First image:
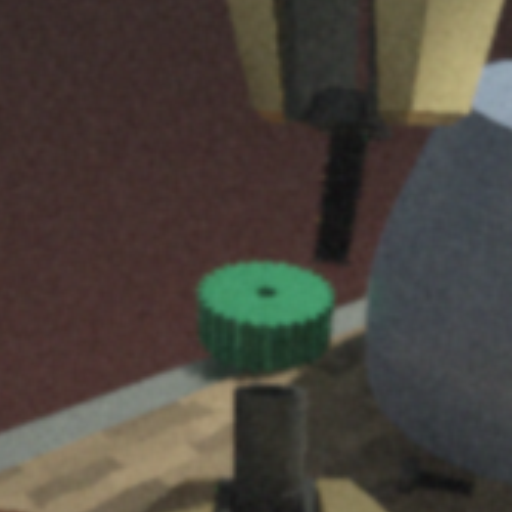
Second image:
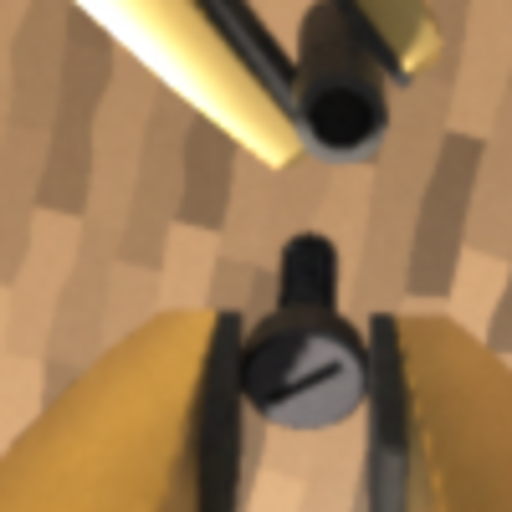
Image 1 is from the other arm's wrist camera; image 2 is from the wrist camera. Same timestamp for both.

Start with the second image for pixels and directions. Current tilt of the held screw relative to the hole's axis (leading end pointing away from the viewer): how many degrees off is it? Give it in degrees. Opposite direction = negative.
-10
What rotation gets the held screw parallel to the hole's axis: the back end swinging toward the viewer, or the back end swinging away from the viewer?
toward
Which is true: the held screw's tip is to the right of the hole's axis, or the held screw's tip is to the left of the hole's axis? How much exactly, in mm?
left, 3.4 mm
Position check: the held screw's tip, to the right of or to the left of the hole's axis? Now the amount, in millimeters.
left, 3.4 mm
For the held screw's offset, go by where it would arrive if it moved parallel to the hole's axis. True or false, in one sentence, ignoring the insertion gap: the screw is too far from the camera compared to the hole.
True, it is too far from the camera.
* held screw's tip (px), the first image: (330, 264)
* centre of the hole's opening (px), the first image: (269, 390)
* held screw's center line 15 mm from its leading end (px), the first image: (347, 151)
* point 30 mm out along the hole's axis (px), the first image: (274, 161)
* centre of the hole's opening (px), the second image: (341, 119)
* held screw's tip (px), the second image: (310, 255)
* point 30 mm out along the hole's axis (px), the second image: (345, 215)
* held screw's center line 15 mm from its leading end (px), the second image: (306, 340)
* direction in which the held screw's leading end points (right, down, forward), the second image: [-0.03, -0.58, 0.81]
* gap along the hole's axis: 17.0 mm
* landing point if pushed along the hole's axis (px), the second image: (310, 199)
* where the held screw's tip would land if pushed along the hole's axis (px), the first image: (325, 384)
